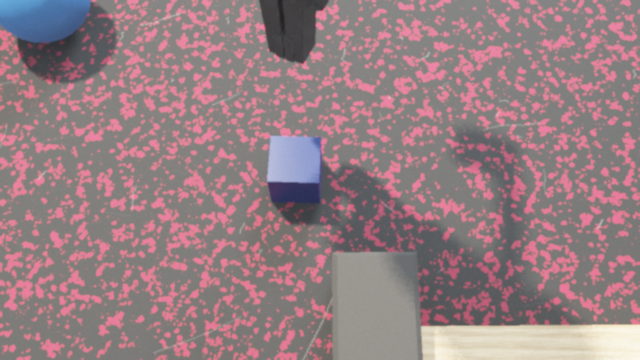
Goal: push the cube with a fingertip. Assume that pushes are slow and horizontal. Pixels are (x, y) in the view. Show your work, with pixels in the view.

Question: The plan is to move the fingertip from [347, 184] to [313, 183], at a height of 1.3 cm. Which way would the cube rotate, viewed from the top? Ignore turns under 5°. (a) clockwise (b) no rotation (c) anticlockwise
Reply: Center of mass: [295, 170]
Looking along the push, its line passes 0.8 cm left of the center of mass.
Pushing on the left turns it clockwise.
Answer: a
